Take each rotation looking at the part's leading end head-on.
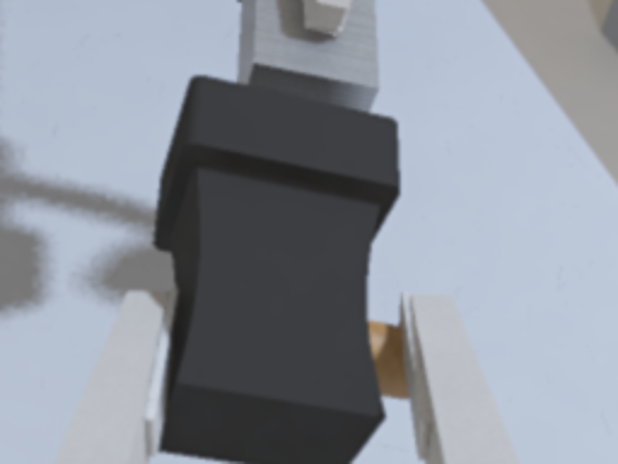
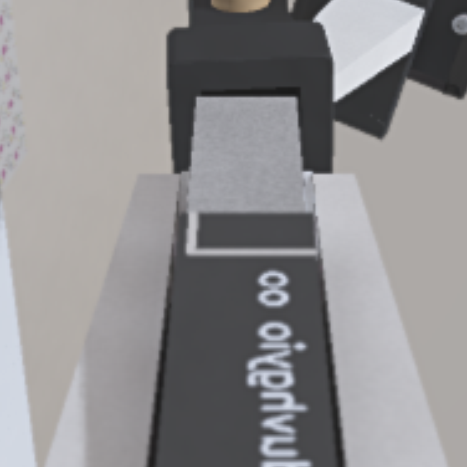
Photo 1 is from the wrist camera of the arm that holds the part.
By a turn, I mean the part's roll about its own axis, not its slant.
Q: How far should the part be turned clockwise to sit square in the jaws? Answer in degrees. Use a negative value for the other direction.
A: 15.9
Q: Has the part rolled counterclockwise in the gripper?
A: Yes
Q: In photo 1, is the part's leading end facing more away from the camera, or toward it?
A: Away
